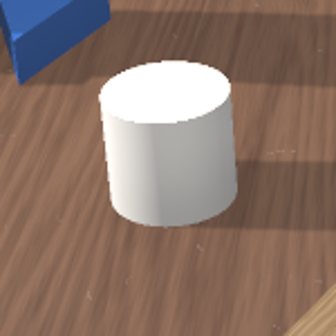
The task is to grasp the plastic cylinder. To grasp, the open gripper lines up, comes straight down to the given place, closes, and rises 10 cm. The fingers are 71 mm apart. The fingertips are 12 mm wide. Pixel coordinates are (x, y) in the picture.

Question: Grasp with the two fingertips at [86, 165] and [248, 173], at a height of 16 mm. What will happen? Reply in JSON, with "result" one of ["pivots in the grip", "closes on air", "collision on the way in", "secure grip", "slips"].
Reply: {"result": "secure grip"}
